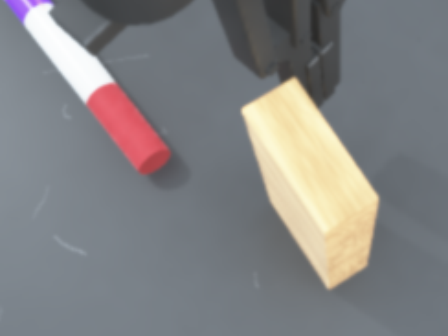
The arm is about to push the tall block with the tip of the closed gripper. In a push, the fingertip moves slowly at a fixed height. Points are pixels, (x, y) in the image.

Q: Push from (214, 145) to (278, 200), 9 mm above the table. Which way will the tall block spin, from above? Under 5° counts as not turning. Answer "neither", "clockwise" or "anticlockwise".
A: neither
